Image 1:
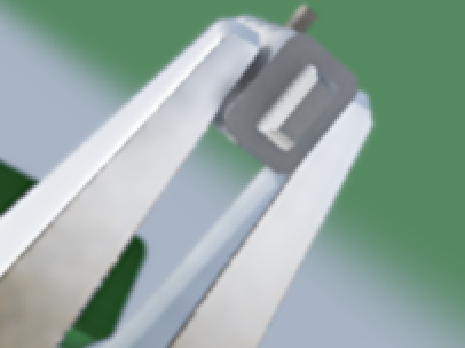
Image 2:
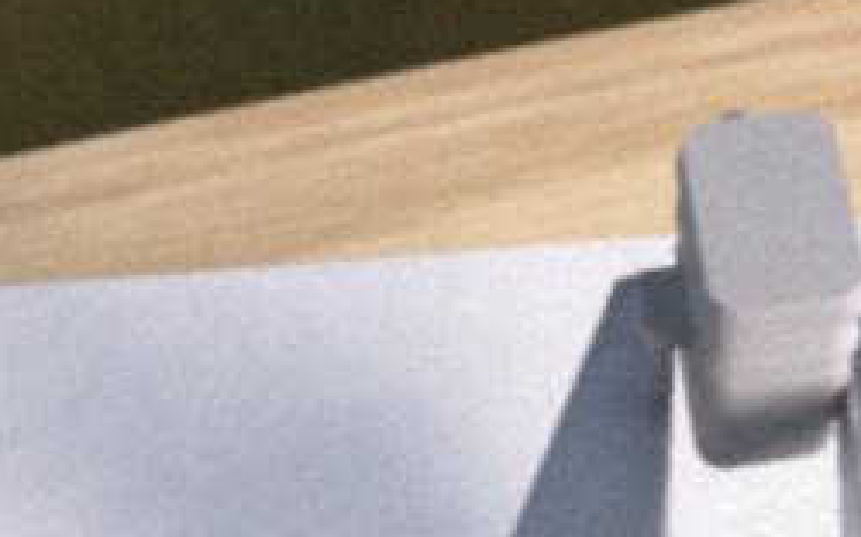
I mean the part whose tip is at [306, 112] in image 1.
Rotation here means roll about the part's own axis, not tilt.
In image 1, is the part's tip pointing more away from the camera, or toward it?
Toward
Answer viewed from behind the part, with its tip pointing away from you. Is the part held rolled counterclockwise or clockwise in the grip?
Counterclockwise
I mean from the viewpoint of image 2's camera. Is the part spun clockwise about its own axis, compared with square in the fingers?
No
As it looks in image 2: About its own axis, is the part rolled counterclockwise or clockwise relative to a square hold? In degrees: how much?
11° counterclockwise
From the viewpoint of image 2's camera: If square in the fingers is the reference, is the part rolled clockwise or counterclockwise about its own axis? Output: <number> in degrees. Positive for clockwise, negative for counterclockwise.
-11
